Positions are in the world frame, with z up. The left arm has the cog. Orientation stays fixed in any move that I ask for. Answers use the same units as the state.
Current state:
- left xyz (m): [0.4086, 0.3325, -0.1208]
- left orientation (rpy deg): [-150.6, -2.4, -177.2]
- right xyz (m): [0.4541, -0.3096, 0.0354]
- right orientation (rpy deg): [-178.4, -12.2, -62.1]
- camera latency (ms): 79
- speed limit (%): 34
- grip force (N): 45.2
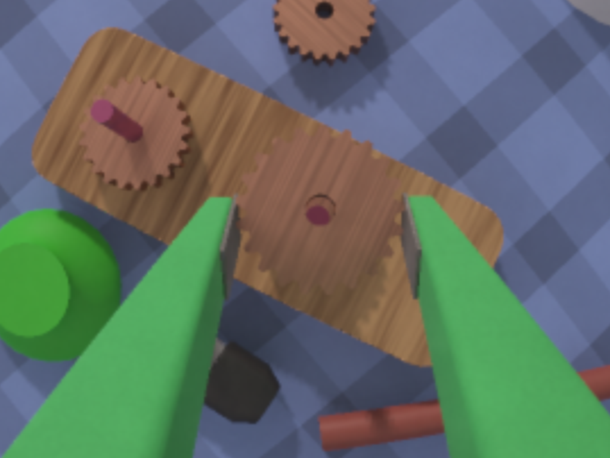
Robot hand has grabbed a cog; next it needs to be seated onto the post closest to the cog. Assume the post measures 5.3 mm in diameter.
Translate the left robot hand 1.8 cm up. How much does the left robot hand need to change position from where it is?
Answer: [0.0000, 0.0000, 0.0180]
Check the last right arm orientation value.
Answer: [-178.4, -12.2, -62.1]
